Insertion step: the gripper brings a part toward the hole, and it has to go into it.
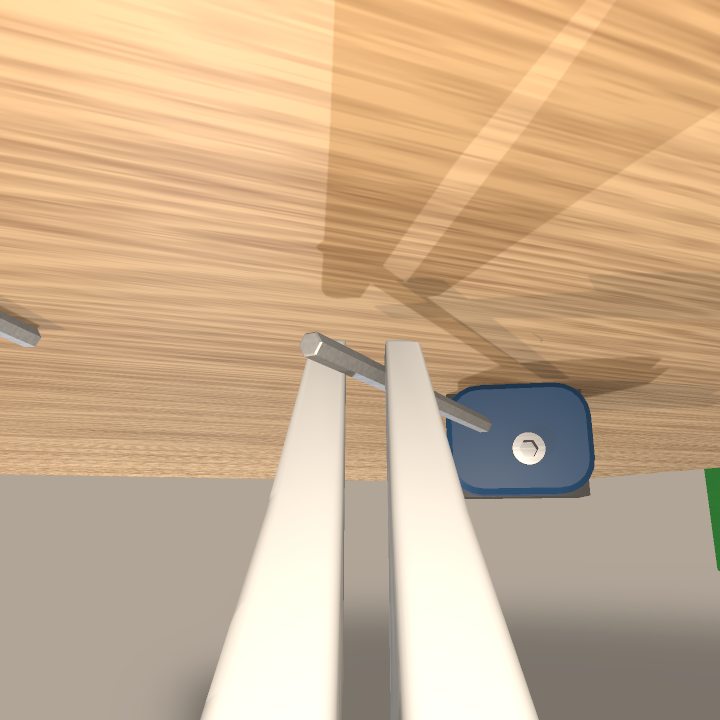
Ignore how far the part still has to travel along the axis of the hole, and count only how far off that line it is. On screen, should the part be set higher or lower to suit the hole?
lower

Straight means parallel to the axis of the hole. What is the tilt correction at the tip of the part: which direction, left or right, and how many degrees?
Left, 19°

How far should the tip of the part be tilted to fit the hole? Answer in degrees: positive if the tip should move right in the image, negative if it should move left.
-19°

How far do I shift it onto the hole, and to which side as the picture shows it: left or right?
10.9 mm to the right

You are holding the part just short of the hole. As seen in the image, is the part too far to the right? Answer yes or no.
No

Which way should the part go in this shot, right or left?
It should go right.
